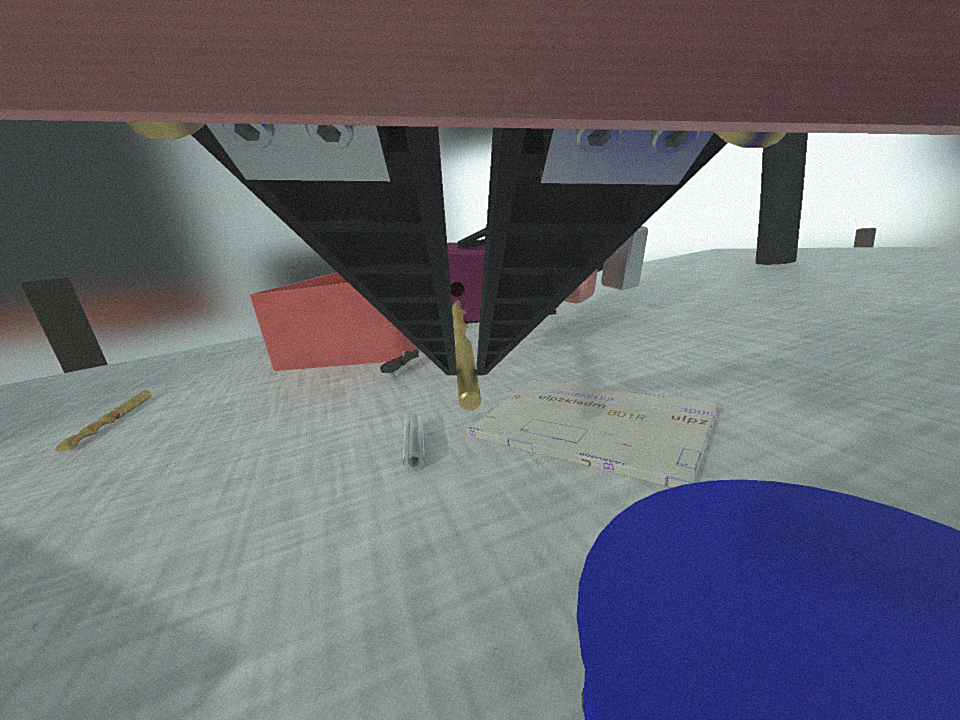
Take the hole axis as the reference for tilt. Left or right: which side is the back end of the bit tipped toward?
Right
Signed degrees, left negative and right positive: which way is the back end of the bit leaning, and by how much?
+3.4°
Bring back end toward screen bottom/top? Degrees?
Toward screen top, 2.9°
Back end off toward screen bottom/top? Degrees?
Toward screen bottom, 2.9°
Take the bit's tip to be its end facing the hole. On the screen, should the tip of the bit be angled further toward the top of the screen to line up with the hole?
No
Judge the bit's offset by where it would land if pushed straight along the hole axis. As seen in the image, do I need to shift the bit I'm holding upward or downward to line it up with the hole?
upward
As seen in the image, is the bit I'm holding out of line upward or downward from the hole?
downward
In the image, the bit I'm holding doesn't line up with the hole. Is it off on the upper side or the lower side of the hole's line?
lower
